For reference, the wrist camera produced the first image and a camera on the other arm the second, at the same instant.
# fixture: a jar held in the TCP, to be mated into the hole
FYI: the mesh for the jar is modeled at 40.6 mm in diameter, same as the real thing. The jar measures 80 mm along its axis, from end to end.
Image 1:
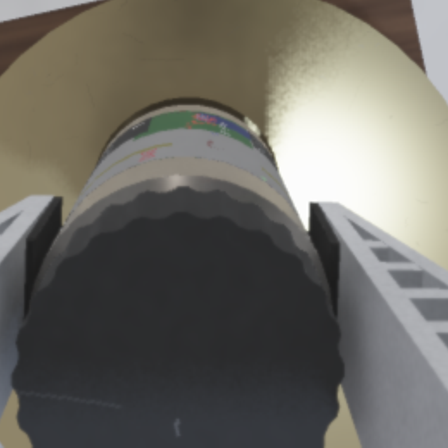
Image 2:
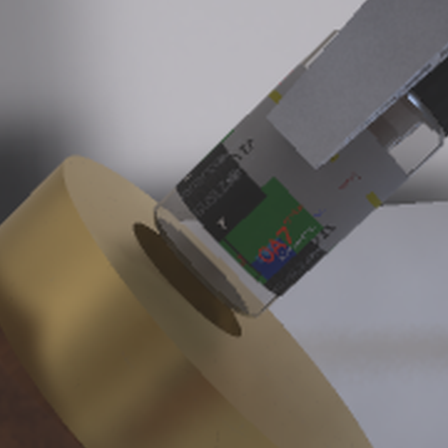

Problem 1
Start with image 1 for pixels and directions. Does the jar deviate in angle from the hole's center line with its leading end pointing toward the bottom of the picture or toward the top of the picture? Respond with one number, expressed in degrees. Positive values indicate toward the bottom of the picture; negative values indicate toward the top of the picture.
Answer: +0.2
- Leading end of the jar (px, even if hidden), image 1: (187, 197)
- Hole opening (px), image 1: (187, 190)
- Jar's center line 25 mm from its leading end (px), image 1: (185, 232)
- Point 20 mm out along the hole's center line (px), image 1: (186, 216)
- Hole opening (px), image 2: (188, 279)
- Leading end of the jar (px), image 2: (202, 266)
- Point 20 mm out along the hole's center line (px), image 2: (241, 228)
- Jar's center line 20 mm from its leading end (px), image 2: (256, 214)
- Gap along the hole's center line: 5.1 mm
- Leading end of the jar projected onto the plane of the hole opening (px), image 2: (188, 279)
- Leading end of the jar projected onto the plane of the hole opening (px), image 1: (187, 191)
